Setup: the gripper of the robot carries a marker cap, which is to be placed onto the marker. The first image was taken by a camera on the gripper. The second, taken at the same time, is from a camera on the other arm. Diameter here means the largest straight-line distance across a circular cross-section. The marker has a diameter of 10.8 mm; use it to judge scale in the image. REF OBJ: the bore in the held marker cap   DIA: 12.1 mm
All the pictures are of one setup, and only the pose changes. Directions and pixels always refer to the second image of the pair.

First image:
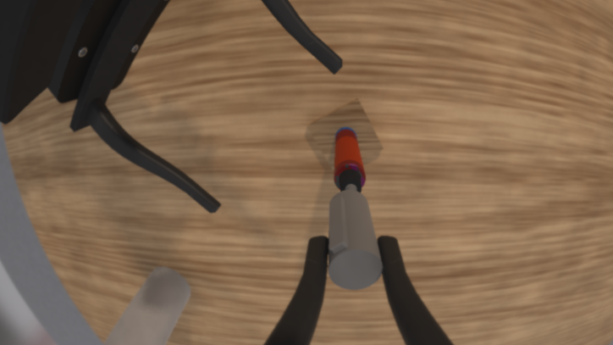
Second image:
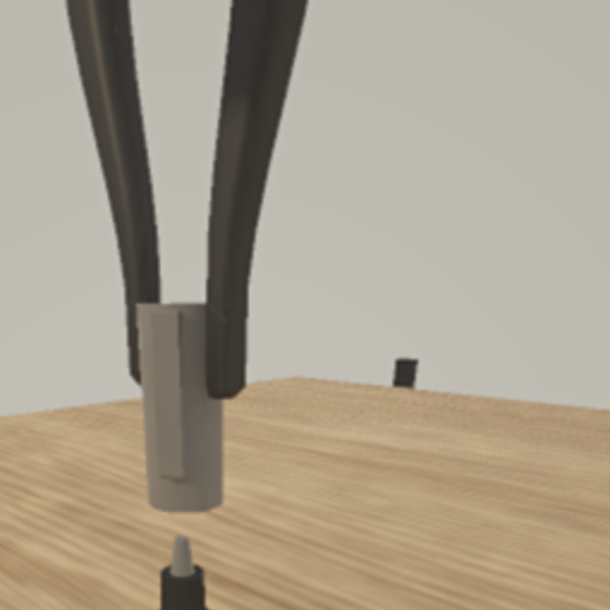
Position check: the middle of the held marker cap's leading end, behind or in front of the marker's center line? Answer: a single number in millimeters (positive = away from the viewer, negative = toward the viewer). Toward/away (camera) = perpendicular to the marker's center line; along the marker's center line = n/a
-1
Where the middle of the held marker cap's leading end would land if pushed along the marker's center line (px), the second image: (186, 540)

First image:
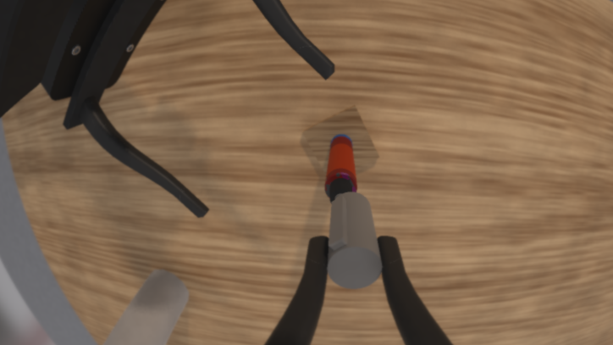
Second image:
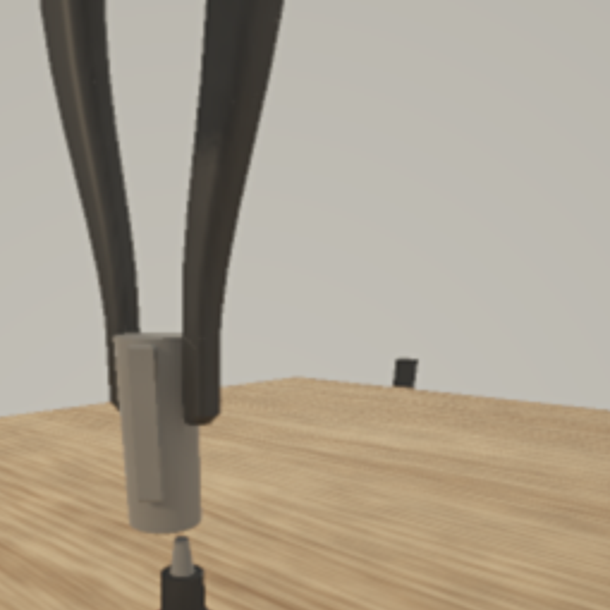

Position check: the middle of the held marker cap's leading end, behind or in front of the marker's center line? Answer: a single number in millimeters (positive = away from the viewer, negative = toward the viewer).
3
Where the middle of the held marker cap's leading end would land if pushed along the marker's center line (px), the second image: (165, 534)

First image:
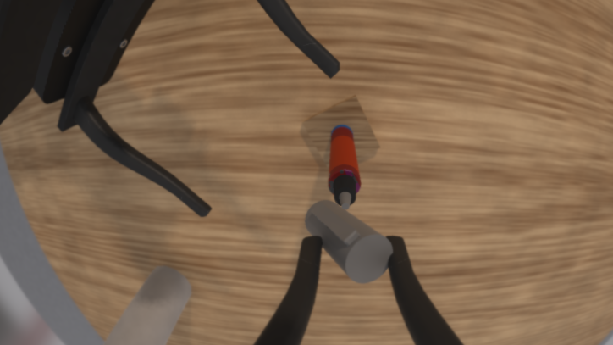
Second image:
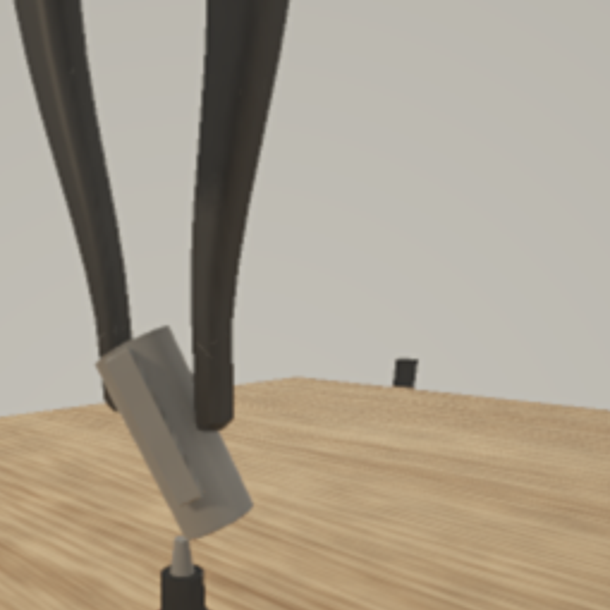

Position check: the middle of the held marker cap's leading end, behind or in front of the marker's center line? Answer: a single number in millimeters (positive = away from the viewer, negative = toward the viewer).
-5
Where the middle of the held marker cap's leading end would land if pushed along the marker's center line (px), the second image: (219, 546)

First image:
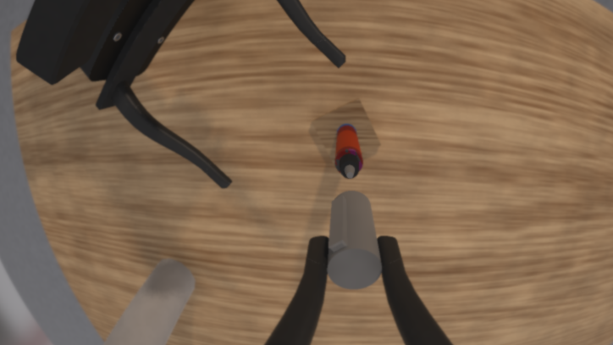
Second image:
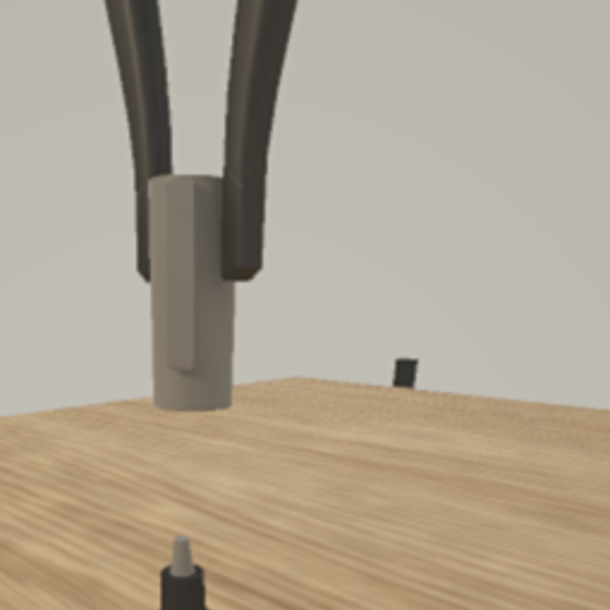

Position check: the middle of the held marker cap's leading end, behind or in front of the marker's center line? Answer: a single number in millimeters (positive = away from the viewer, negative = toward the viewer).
3
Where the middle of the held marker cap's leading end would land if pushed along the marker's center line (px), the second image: (194, 534)
